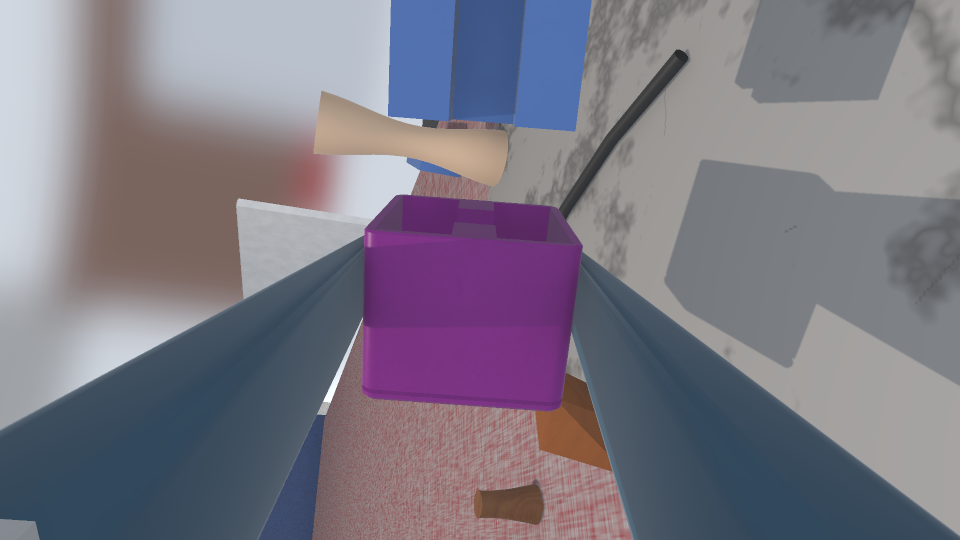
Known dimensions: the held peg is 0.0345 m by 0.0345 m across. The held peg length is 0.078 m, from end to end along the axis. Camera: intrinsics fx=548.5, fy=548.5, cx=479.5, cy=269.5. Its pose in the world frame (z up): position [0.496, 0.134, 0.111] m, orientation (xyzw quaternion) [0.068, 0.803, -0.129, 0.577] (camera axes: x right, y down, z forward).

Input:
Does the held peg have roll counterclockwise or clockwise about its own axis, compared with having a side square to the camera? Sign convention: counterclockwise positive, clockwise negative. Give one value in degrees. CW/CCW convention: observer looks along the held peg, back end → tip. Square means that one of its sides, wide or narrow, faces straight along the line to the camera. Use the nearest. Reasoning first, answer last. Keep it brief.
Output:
Across its tip, its midline runs from (403, 114) to (564, 127)
Square to the camera, that would run from (402, 114) to (563, 127)
So it's rolled about 1° clockwise
So: -1

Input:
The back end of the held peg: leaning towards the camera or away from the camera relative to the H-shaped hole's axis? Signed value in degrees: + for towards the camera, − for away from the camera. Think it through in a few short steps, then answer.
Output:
Tip at (483, 120)
20 mm back along its center line: (491, 18)
If it were straight, that would be at (491, 18)
The difference has a component of 0.0 px away from the camera
At about 0.7 px/mm, that's 0.0 / 0.7 = 0.0 mm
Its back end leans asin(0.0 / 20) = 0° that way
So: 0

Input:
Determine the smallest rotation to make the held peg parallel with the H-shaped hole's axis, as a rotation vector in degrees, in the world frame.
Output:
[0, 0, 0]

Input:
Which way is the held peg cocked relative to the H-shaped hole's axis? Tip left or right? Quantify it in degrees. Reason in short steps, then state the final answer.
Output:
Tip at (483, 120)
20 mm back along its center line: (491, 18)
If it were straight, that would be at (491, 18)
The difference has a component of 0.0 px right
At about 4.93 px/mm, that's 0.0 / 4.93 = 0.0 mm
Its back end leans asin(0.0 / 20) = 0° that way
So: 0°

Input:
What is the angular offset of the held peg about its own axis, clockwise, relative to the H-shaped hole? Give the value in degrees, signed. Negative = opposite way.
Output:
1

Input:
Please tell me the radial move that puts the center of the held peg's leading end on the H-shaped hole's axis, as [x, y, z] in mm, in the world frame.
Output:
[0.0, 0.0, 0.1]

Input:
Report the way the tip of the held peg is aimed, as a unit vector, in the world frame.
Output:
[0.54, 0.83, -0.14]
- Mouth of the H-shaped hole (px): (475, 216)
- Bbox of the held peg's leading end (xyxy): [388, 112, 572, 130]
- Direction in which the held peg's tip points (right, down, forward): [-0.08, 0.95, 0.30]
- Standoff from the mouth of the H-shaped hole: 20.8 mm
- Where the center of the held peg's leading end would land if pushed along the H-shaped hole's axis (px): (476, 216)
